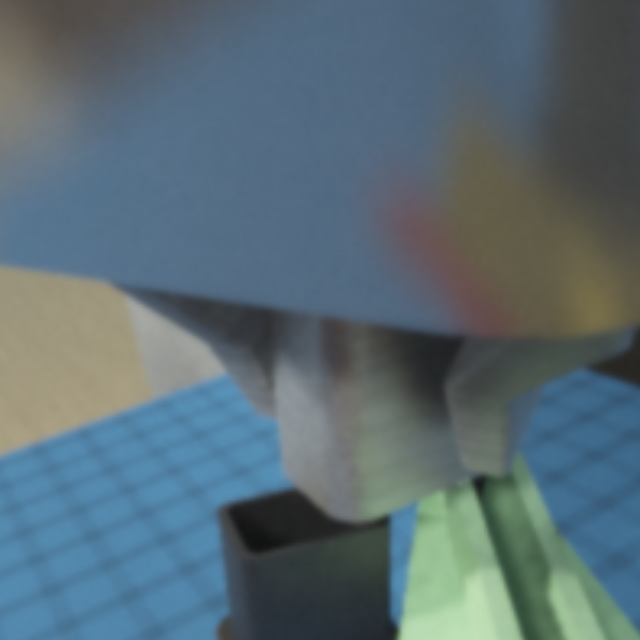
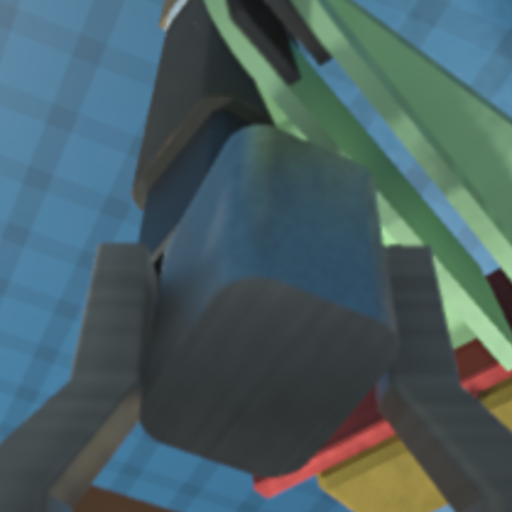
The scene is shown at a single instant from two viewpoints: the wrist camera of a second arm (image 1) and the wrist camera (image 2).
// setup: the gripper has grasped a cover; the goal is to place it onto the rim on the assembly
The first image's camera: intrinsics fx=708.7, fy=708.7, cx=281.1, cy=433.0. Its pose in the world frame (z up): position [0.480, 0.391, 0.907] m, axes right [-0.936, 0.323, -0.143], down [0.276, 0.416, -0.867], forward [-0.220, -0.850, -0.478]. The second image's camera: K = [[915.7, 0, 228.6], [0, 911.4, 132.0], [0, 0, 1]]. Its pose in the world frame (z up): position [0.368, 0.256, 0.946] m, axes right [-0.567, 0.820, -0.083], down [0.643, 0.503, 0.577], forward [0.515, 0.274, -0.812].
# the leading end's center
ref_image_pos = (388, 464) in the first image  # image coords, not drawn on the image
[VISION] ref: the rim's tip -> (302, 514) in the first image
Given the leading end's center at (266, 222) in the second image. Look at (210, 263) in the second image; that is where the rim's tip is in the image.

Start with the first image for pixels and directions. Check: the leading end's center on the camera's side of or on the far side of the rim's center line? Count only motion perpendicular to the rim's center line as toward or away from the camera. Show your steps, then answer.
The first image: leading end at (388, 464), rim at (302, 514)
The second image: leading end at (266, 222), rim at (210, 263)
Let g be the gap along the axis, d the offset away from the first image's camera, and s the offset to the right in the first image
s ≈ 13.7 mm
In the first image it looks 7.0 mm out along the axis: 0.83 g + 0.55 d - 0.04 s = 7.0
In the second image it looks -6.5 mm out along the axis: 0.64 g - 0.62 d - 0.46 s = -6.5
Solving: g = 5.3 mm, d = 5.8 mm
So: Far side
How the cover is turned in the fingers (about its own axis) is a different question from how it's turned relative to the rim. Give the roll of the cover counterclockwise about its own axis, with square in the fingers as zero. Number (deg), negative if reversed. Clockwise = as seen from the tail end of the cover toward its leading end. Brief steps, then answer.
Across its leading end, its midline runs from (305, 495) to (463, 436)
Square in the fingers, that would run from (339, 513) to (429, 423)
So it's rolled about 27° clockwise
So: -27
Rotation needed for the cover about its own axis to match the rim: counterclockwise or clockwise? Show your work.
Across its leading end, its midline runs from (305, 495) to (463, 436)
Matched to the rim, that would run from (298, 488) to (472, 442)
So it's rolled about 9° counterclockwise
So: Clockwise
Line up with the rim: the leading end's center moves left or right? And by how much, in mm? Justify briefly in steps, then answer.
Leading end at (388, 464), rim at (302, 514)
Gap along the axis ≈ 5.3 mm
Pushed straight on, it lands at (388, 492)
Its miss has a component of 86.4 px right
Scale that way ≈ 6.32 px/mm
Offset = 86.4 / 6.32 = 13.7 mm
So: 13.7 mm left
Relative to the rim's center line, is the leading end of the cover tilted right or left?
Right
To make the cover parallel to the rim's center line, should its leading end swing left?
Yes
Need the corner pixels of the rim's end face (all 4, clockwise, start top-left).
(213, 505), (353, 472), (397, 523), (241, 563)
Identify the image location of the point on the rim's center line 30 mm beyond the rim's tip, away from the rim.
(292, 330)
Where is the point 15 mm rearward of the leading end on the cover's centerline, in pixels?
(386, 377)
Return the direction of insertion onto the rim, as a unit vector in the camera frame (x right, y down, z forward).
[0.06, 0.89, 0.46]
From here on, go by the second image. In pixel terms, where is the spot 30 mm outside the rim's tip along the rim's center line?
(198, 414)
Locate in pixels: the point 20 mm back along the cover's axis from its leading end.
(264, 322)
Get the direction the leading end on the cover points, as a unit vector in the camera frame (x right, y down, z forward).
[0.05, -0.54, 0.84]
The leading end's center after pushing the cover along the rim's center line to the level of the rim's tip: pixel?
(266, 200)
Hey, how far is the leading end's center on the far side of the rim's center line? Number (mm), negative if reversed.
-12.4
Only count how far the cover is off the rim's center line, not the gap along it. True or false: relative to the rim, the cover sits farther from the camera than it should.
False
